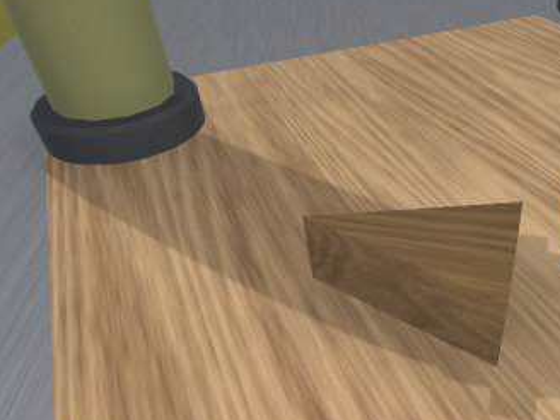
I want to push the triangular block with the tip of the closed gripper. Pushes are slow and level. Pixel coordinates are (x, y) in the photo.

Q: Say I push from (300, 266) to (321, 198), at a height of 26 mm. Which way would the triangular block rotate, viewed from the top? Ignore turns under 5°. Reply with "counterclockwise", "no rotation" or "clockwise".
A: clockwise
